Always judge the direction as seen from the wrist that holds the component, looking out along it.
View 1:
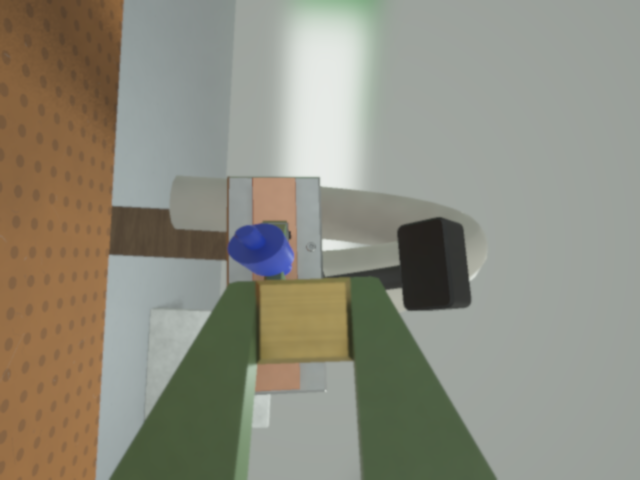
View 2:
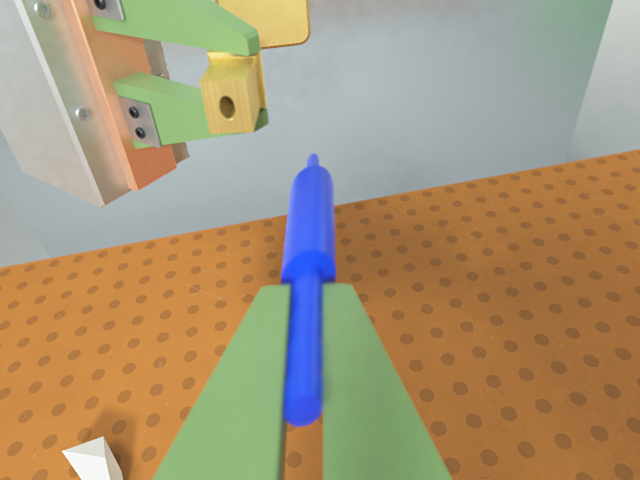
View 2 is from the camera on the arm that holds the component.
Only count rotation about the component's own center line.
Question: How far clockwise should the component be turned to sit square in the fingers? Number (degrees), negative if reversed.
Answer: -16.0

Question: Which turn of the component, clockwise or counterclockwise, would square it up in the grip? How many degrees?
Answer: Counterclockwise, 16.0°
